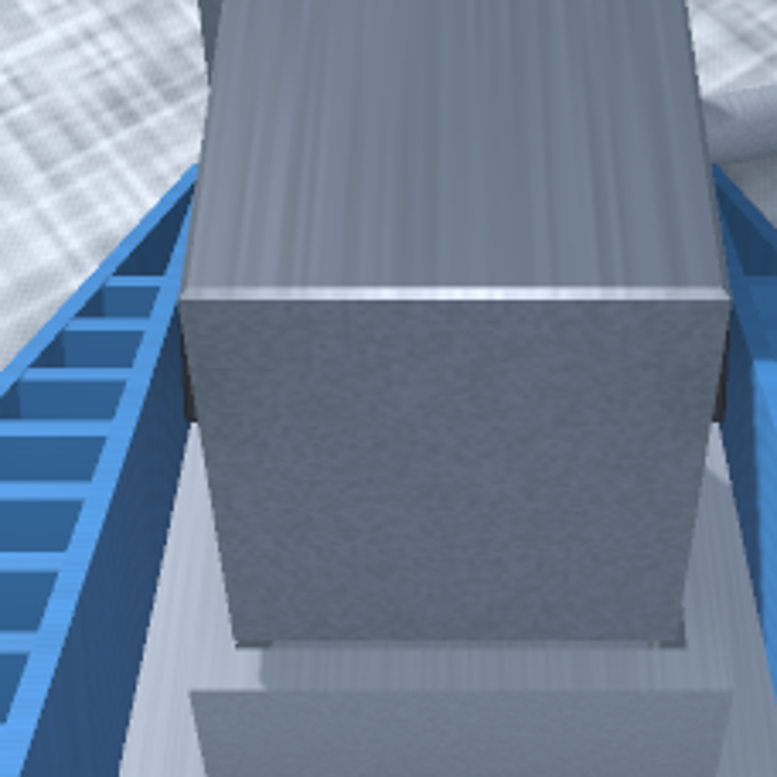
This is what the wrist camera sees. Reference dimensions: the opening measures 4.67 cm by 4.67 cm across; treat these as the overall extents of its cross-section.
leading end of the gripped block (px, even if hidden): (454, 448)
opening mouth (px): (460, 448)
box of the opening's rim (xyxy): [235, 281, 686, 648]
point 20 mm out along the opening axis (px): (461, 342)
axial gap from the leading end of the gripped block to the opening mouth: 0.17 cm
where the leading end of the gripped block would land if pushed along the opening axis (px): (454, 457)
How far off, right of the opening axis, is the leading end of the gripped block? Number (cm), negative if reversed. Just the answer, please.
-0.07
